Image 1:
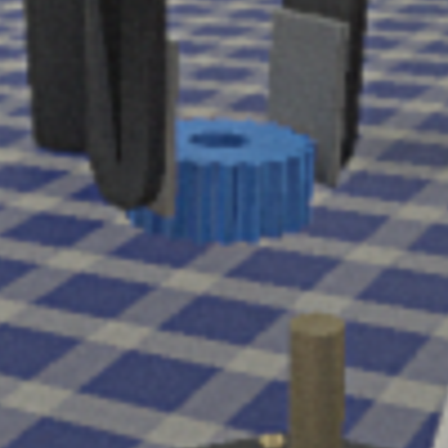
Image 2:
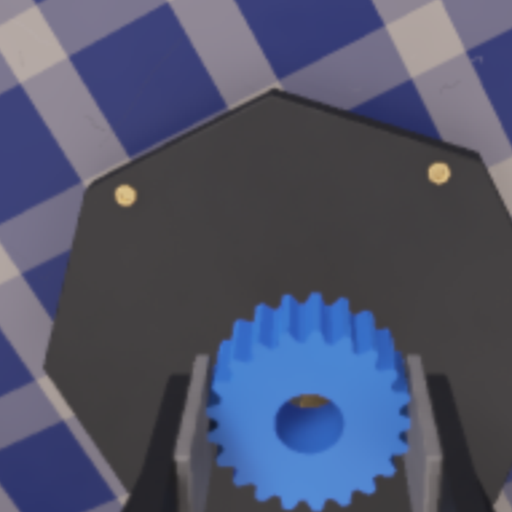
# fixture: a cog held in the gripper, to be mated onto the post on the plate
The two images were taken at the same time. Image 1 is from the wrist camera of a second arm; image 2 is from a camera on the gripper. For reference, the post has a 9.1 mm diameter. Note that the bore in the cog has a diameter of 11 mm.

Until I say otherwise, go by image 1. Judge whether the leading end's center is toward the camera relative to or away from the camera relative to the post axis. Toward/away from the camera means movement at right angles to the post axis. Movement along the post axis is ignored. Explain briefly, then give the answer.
Image 1: leading end at (217, 215), post at (317, 323)
Image 2: leading end at (309, 380), post at (315, 474)
Let g be the gap along the axis, d the offset away from image 1's camera, and s the offset to the right in image 1
s ≈ -16.7 mm
In image 1 it looks 18.7 mm out along the axis: 0.91 g + 0.41 d + 0.02 s = 18.7
In image 2 it looks -15.3 mm out along the axis: 0.58 g - 0.68 d + 0.44 s = -15.3
Solving: g = 11.3 mm, d = 21.3 mm
So: Away
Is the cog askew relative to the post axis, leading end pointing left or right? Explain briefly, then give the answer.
Leading end at (217, 215)
10 mm back along its center line: (219, 160)
If it were straight, that would be at (216, 161)
The difference has a component of 2.9 px right
At about 5.79 px/mm, that's 2.9 / 5.79 = 0.5 mm
Its tail end leans asin(0.5 / 10) = 3° that way, so its leading end points left
So: Left
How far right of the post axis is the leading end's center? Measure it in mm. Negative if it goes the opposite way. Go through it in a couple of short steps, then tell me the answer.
Leading end at (217, 215), post at (317, 323)
Gap along the axis ≈ 11.2 mm
Pushed straight on, it lands at (218, 274)
Its miss has a component of 98.1 px left
Scale that way ≈ 5.88 px/mm
Offset = 98.1 / 5.88 = 16.7 mm
So: -16.7
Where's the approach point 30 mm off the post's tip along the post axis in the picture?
(318, 147)
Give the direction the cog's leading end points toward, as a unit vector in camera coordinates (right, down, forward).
[-0.01, 0.94, 0.34]
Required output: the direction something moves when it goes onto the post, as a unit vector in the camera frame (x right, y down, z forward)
[0.04, 0.93, 0.37]
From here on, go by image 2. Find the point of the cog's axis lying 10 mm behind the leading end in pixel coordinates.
(309, 411)
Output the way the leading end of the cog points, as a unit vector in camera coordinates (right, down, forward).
[0.00, -0.33, 0.94]
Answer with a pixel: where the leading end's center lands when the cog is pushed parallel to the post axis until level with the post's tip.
(312, 348)
